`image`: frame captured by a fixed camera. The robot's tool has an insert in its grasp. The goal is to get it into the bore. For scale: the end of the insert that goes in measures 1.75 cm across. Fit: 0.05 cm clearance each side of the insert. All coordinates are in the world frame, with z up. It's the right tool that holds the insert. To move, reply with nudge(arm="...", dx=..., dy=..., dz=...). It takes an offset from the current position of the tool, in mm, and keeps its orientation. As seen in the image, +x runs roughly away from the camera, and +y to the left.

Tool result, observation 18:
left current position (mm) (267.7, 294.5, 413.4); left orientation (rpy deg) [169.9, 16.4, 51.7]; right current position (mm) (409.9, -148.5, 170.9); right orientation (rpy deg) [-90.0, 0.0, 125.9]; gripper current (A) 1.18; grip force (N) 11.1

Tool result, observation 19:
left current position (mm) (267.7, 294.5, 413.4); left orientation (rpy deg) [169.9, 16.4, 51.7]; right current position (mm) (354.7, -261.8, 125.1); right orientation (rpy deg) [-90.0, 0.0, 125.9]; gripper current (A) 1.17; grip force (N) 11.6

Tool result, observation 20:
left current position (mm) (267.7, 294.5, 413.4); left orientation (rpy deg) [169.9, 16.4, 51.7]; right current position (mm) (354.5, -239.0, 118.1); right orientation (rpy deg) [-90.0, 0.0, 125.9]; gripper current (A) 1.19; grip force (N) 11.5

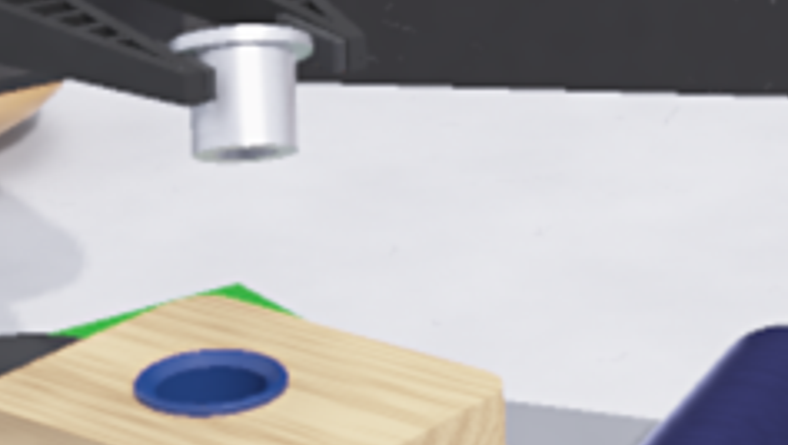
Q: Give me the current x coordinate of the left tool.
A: 267.7
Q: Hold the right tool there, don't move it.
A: nudge(arm="right", dx=0.0, dy=0.0, dz=0.0)
